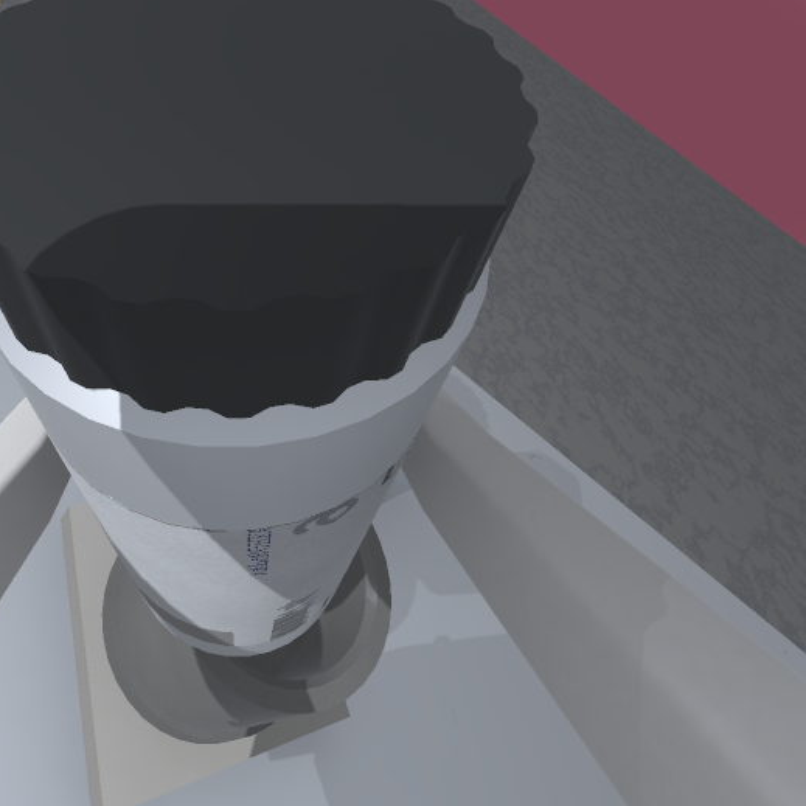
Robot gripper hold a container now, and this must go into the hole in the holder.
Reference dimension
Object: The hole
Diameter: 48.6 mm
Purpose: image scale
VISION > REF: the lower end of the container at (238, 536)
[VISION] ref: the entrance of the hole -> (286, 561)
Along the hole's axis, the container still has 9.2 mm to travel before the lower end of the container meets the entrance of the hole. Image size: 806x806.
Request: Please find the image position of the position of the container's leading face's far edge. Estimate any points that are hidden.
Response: (309, 479)

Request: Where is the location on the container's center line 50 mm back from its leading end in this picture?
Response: (236, 439)

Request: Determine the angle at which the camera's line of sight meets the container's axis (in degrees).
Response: 16.7°

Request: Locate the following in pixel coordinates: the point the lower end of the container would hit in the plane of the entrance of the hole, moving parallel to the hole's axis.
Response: (222, 548)

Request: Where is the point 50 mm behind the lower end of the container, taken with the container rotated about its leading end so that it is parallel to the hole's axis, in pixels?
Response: (360, 441)

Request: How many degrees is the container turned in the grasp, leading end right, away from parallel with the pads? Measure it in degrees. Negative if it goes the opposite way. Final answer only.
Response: 0.0

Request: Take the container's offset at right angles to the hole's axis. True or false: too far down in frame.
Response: False

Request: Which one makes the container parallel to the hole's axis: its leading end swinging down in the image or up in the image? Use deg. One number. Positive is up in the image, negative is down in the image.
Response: 12.2

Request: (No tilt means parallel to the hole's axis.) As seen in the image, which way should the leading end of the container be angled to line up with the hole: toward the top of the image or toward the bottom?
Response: top

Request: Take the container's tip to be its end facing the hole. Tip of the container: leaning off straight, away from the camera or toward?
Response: Away

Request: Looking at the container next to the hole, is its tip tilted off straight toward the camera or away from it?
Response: Its tip is tilted off away from the camera.

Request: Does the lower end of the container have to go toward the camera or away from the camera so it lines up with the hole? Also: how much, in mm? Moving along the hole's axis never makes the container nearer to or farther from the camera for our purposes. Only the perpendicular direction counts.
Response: Away, 13.3 mm
